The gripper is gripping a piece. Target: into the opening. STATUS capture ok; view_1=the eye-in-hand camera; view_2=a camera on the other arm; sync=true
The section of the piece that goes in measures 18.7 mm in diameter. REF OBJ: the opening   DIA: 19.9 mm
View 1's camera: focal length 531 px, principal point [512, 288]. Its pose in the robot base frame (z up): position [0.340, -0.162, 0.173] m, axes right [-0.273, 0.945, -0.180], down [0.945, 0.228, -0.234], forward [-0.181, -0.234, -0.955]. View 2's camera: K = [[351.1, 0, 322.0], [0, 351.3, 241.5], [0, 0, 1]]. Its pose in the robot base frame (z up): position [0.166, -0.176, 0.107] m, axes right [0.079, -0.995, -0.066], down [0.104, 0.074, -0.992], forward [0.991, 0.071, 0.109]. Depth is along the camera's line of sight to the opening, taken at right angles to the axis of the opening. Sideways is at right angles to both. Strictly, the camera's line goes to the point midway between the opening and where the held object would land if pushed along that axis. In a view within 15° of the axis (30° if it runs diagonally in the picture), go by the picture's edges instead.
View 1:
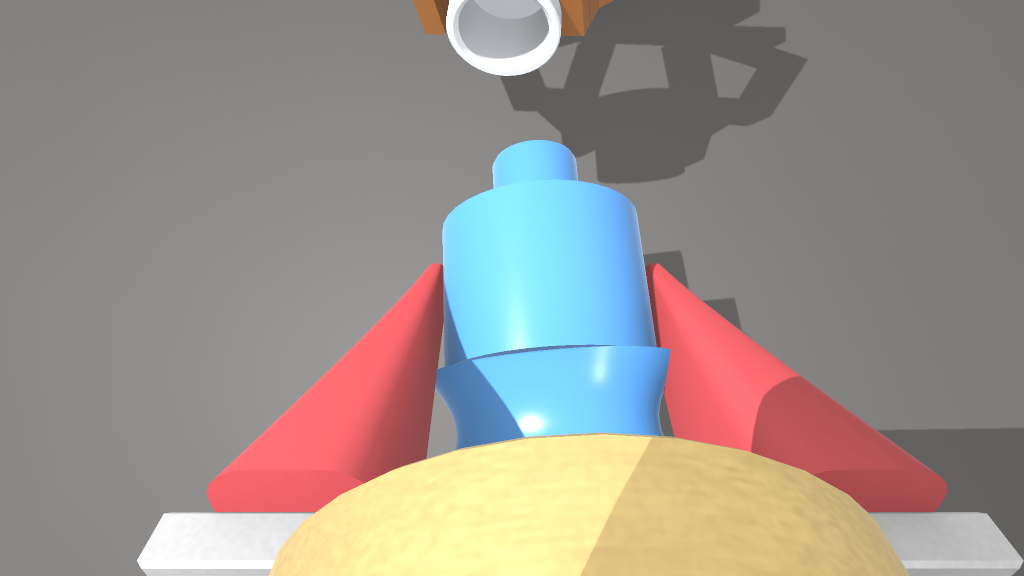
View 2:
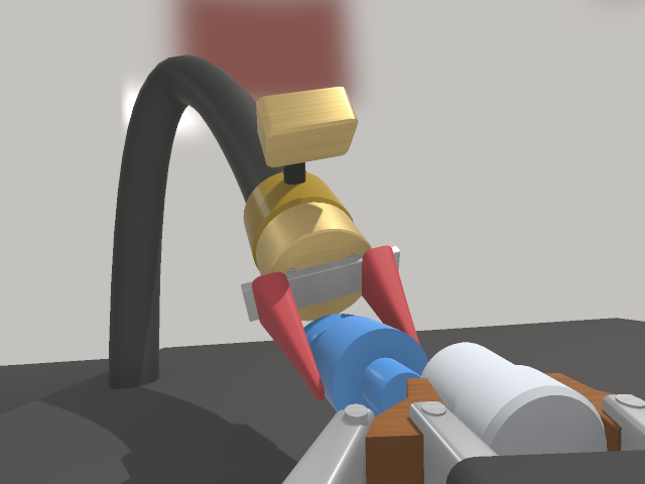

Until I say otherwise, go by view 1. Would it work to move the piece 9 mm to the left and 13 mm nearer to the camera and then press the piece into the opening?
No. Swing the piece's tail end 8° to the left and 4° nearer to the camera, pivoting on its tip. Then make that move, and guide it straight in.

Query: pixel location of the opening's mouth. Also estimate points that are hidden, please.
[503, 33]

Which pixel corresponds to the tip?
[534, 163]

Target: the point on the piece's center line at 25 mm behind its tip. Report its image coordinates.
[542, 267]

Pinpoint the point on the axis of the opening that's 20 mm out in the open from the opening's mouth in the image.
[495, 104]

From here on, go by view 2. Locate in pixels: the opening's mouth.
[461, 387]

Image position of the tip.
[405, 399]

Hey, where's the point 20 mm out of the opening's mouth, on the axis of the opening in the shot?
[427, 358]

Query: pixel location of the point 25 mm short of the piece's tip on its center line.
[374, 375]

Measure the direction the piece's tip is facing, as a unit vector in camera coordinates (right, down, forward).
[0.27, -0.04, -0.96]

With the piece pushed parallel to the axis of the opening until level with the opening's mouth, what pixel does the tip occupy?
[440, 443]

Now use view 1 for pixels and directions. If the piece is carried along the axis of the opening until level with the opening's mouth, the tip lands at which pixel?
[539, 82]
